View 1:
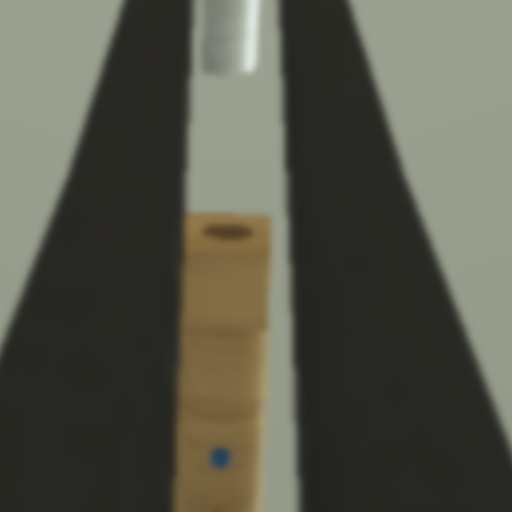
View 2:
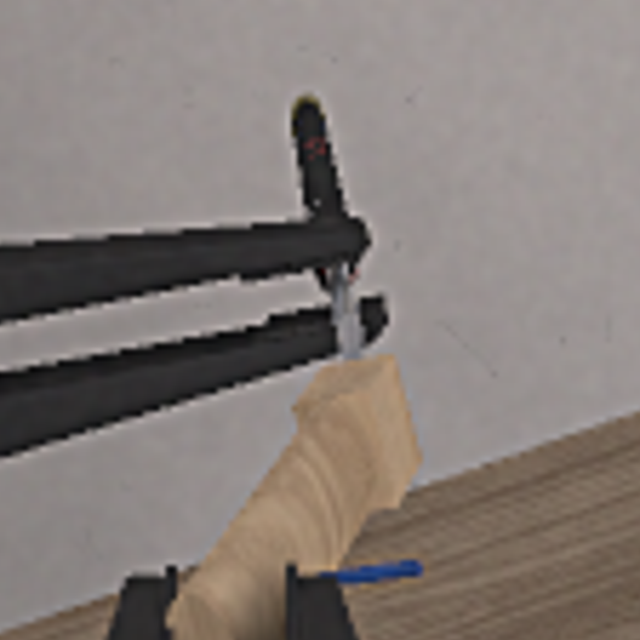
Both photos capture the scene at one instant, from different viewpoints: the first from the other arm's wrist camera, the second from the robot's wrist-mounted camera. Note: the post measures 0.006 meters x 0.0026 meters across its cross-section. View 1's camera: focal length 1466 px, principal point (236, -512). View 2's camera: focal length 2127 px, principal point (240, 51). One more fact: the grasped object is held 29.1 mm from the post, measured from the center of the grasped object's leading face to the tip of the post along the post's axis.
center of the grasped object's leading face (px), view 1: (227, 231)
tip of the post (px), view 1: (227, 65)
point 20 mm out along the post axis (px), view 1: (222, 186)
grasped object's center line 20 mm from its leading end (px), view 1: (222, 376)
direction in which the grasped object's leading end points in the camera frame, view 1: [0.03, -0.98, -0.19]
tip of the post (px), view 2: (351, 340)
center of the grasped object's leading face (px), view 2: (372, 413)
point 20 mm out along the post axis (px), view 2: (362, 396)
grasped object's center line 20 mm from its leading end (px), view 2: (316, 499)
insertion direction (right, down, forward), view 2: [0.00, -0.13, 0.99]
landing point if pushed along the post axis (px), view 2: (355, 330)
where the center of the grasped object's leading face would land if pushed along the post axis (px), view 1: (236, 61)
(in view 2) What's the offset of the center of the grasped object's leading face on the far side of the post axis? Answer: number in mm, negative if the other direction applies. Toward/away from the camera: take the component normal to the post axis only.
-1.0
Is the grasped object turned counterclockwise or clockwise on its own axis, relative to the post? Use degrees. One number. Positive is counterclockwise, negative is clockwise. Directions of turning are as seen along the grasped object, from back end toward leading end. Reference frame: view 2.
11
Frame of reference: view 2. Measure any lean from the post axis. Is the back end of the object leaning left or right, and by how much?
Left, 17°
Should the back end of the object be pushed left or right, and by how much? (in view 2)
Right, 17°
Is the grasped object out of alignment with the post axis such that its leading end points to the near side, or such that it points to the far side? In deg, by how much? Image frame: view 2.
0°
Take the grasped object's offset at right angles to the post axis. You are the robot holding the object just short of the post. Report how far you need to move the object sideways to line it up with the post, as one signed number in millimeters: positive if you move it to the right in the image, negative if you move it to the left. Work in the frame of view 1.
-0.9 mm
